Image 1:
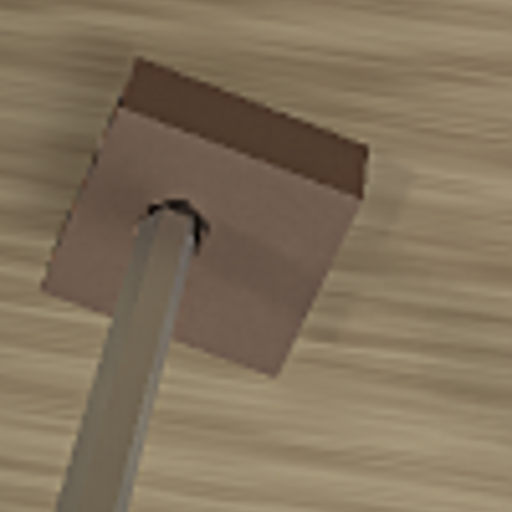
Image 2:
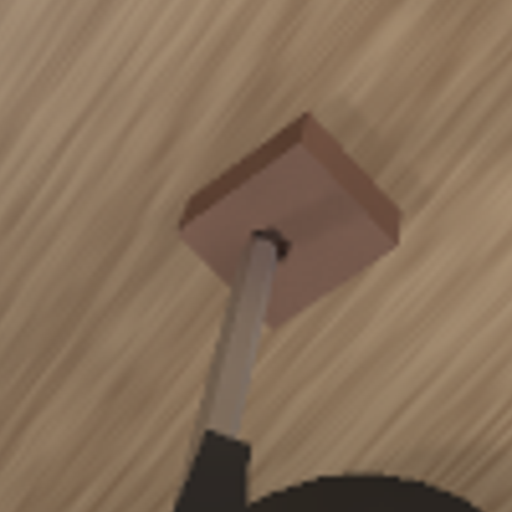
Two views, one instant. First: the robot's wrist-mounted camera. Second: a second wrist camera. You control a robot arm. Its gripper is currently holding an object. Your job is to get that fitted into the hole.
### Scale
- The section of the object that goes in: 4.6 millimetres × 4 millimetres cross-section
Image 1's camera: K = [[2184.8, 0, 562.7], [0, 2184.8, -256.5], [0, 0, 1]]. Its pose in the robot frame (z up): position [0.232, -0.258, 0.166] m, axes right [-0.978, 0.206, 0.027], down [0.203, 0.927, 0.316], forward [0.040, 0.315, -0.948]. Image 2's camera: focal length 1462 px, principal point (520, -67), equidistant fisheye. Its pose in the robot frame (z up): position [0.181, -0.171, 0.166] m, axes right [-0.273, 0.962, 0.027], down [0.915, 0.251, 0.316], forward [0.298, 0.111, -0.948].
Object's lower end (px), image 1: (168, 230)
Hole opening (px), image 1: (172, 230)
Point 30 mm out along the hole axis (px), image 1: (109, 462)
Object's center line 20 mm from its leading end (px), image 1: (127, 377)
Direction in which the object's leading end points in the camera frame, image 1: [-0.03, -0.32, 0.95]
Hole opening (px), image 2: (268, 248)
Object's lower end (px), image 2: (260, 251)
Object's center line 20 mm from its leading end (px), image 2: (238, 342)
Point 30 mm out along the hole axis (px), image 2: (234, 389)
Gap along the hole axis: 1 mm
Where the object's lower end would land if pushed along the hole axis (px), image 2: (262, 246)
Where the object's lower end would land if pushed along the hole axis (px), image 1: (170, 221)
